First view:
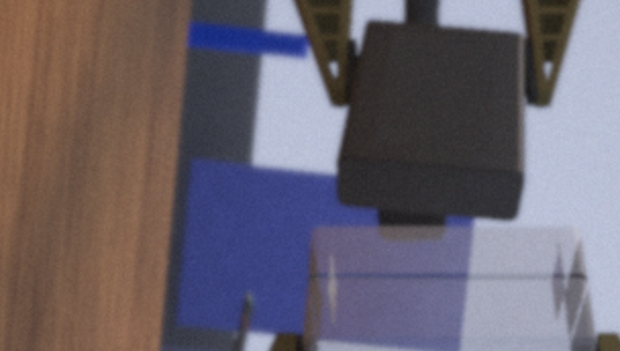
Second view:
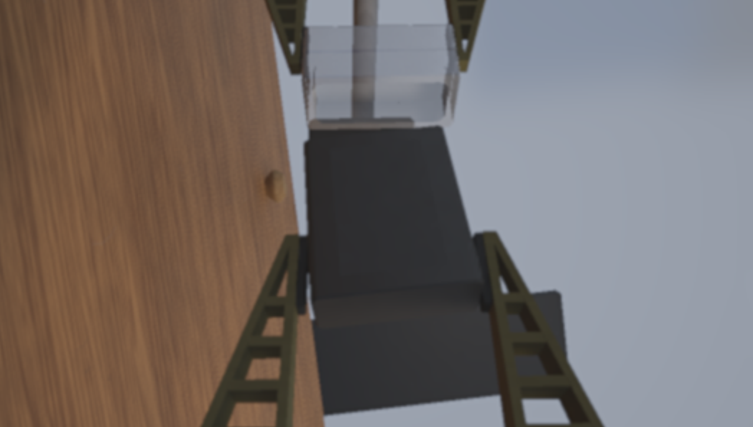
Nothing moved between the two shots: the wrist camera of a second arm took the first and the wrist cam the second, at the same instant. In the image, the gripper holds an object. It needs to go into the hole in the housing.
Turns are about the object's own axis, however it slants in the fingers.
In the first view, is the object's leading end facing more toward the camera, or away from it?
Toward
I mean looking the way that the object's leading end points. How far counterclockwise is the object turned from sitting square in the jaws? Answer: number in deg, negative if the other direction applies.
+3
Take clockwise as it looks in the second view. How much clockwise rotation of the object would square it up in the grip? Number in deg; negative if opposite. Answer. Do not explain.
+3
